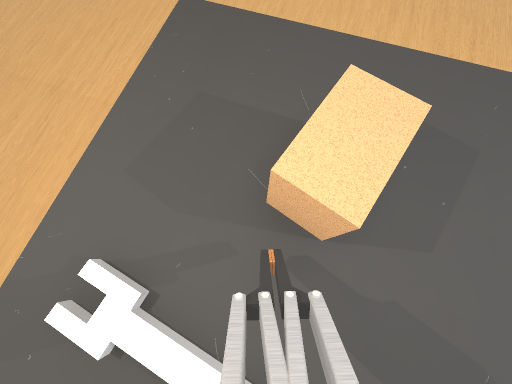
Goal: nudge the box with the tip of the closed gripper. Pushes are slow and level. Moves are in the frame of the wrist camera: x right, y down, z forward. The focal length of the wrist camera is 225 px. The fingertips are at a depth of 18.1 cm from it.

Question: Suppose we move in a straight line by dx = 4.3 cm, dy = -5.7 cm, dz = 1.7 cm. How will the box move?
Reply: It slides along with almost no turn.

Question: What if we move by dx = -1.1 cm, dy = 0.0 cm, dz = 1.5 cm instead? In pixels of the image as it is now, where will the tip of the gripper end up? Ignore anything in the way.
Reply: (257, 250)

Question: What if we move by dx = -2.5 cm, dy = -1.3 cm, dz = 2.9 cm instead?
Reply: (242, 232)
